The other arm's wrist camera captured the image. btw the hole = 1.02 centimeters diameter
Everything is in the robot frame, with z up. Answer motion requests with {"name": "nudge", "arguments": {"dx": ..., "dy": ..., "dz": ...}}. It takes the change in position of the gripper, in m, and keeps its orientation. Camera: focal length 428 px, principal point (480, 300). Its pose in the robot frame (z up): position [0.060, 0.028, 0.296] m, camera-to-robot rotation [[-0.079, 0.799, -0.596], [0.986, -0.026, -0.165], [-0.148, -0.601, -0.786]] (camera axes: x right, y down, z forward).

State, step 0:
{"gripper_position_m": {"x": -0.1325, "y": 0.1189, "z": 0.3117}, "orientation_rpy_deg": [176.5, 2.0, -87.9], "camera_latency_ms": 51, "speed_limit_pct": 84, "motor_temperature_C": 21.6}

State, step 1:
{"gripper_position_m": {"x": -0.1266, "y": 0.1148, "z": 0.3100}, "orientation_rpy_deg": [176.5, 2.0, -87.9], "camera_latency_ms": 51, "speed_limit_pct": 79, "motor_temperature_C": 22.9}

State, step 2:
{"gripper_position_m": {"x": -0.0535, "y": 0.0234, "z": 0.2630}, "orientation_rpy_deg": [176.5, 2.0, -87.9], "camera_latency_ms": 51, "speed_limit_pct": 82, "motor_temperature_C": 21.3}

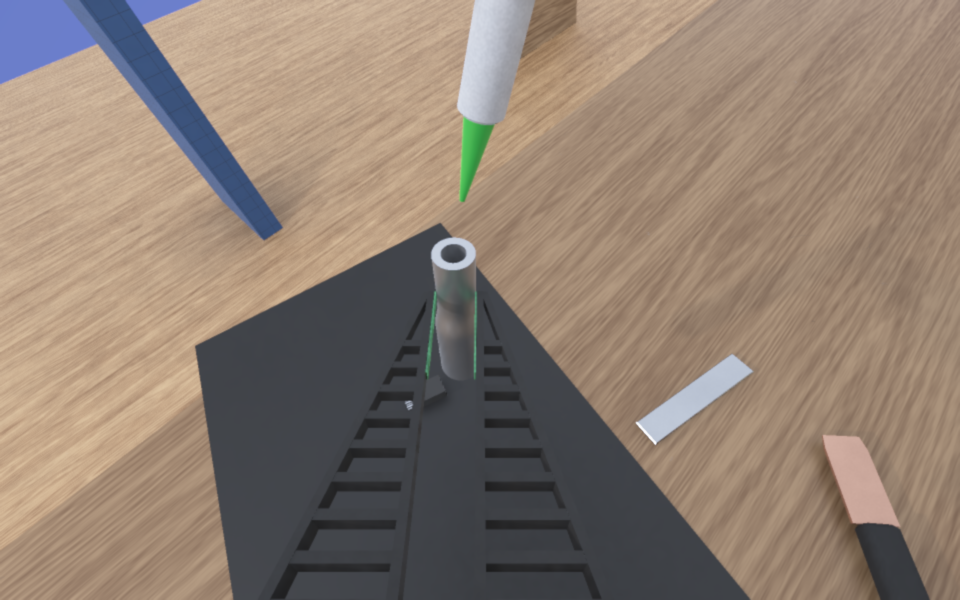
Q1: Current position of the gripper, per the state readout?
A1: {"x": -0.0535, "y": 0.0234, "z": 0.2630}
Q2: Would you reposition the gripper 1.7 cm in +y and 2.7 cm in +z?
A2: {"name": "nudge", "arguments": {"dx": 0.0000, "dy": 0.0170, "dz": 0.0270}}
